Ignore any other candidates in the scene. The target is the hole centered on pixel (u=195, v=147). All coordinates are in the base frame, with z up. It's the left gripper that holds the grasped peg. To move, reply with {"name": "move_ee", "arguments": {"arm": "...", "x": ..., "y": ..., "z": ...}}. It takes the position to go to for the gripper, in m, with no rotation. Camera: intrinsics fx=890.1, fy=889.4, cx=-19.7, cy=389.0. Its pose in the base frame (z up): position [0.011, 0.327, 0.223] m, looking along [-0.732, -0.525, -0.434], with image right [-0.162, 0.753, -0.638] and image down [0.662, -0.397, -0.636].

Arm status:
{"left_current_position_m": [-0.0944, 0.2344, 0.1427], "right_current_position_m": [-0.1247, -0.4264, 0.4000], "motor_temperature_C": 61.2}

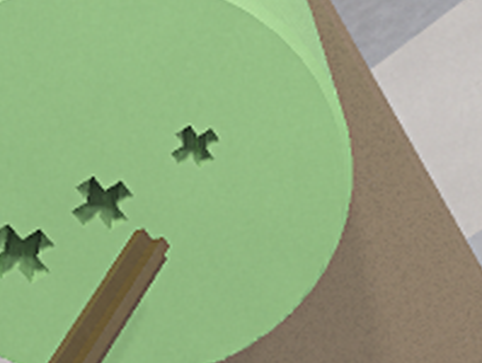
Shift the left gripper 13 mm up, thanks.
{"name": "move_ee", "arguments": {"arm": "left", "x": -0.0944, "y": 0.2344, "z": 0.1557}}
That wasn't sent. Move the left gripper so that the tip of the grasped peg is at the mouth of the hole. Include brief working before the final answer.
Now at [-0.0944, 0.2344, 0.1427]
Move by [-0.0161, 0.0142, 0.0063]
x: -0.0944 - 0.0161 = -0.1105
y: 0.2344 + 0.0142 = 0.2486
z: 0.1427 + 0.0063 = 0.1490
Answer: {"name": "move_ee", "arguments": {"arm": "left", "x": -0.1105, "y": 0.2486, "z": 0.1490}}
